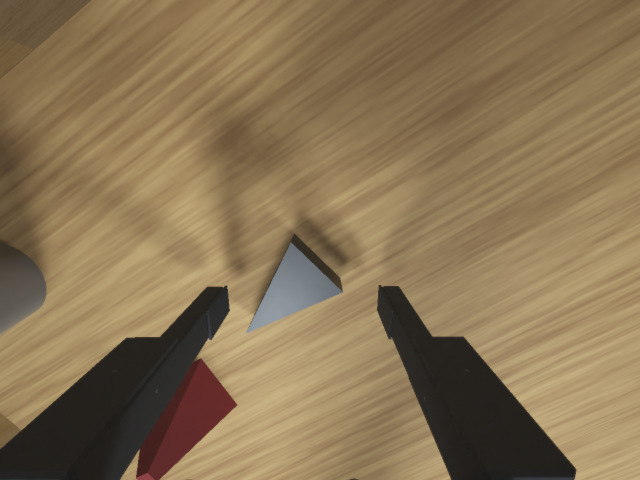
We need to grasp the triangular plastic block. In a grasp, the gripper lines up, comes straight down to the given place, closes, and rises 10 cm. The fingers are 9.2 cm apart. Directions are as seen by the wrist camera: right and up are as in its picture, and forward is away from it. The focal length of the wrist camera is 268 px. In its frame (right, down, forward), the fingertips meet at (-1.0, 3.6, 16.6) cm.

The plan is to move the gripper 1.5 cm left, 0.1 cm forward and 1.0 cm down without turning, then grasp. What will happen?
The fingers miss it, and close on air.

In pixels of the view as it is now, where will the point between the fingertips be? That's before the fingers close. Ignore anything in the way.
(279, 313)
